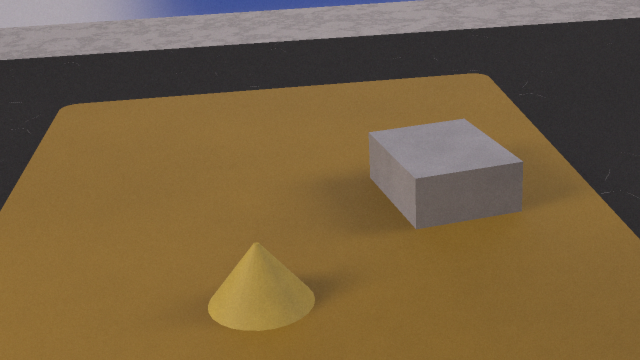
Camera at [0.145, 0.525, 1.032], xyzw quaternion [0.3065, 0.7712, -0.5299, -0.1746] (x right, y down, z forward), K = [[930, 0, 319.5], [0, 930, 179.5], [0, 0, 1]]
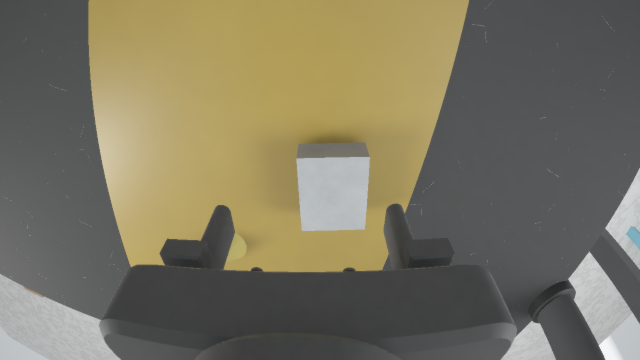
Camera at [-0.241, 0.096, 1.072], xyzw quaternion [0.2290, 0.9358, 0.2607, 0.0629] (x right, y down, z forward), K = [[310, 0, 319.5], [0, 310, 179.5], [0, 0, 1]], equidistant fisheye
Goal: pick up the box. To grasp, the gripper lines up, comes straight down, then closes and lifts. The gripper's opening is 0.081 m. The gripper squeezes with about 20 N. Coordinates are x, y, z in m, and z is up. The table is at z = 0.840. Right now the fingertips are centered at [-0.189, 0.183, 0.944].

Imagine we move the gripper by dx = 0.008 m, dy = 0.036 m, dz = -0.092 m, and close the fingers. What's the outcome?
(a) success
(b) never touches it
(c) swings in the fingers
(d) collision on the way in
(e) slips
a

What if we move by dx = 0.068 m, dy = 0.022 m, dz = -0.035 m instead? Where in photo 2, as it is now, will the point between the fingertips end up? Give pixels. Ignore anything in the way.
[242, 243]

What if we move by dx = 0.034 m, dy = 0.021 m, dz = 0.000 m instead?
[275, 264]

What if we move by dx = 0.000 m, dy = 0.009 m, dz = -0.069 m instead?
[316, 169]

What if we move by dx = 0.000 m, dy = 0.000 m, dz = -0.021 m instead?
[309, 197]

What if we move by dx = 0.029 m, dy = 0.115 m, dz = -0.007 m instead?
[346, 325]

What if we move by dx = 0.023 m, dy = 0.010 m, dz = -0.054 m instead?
[288, 194]

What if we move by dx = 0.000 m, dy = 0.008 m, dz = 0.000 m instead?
[315, 230]

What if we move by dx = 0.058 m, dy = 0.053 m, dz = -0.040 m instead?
[276, 261]
